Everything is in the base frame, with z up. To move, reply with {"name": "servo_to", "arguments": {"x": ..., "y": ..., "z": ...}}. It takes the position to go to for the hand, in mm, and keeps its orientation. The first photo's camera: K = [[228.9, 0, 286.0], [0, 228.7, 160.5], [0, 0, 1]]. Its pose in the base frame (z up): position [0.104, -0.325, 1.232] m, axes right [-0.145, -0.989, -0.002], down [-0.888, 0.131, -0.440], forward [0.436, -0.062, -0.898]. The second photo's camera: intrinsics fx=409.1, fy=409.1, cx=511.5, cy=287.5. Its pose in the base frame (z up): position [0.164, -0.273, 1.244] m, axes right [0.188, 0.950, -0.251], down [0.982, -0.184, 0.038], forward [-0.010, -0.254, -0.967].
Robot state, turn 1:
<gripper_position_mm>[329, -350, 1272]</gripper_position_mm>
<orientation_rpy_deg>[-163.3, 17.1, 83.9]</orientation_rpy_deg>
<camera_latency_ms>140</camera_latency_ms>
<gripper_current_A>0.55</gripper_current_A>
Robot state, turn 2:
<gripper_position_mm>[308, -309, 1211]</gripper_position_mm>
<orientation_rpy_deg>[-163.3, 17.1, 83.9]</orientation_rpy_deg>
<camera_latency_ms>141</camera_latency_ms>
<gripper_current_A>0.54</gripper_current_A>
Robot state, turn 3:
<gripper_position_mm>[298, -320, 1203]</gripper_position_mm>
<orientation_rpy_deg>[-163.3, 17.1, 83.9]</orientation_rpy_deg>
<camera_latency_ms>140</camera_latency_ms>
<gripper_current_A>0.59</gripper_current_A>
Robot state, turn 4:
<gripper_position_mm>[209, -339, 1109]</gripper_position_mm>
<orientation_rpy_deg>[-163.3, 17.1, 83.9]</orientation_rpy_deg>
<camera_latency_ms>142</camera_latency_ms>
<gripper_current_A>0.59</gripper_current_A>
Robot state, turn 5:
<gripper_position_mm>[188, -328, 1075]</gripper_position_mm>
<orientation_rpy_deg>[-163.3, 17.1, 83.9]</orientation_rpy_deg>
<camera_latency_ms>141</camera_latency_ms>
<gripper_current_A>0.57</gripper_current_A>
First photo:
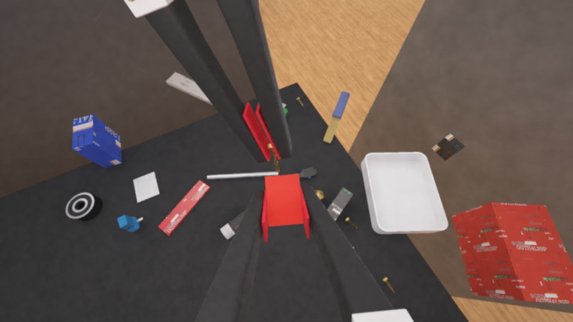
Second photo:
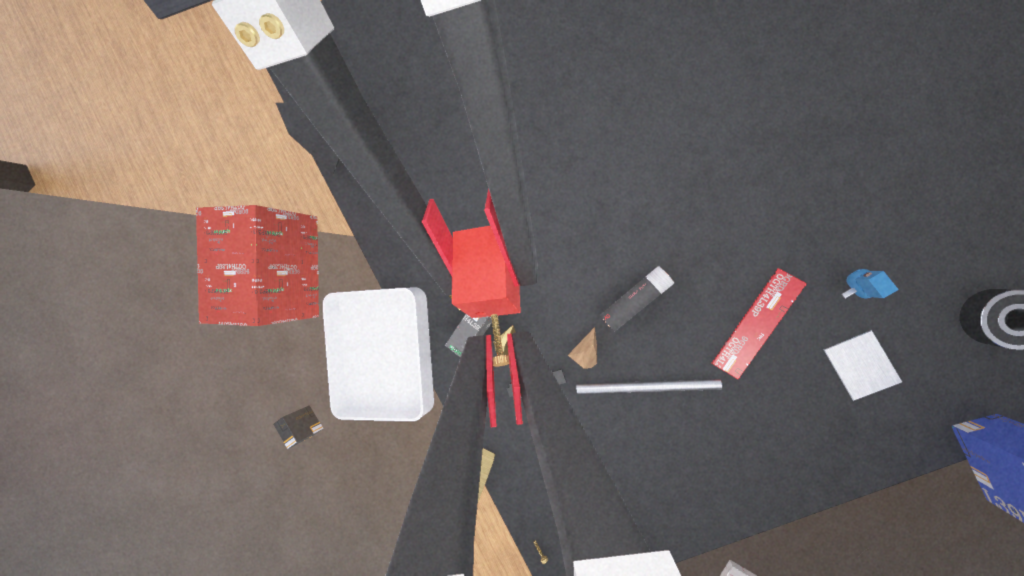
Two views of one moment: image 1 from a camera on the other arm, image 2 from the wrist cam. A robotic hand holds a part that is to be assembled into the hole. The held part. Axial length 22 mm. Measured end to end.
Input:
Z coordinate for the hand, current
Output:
1075 mm
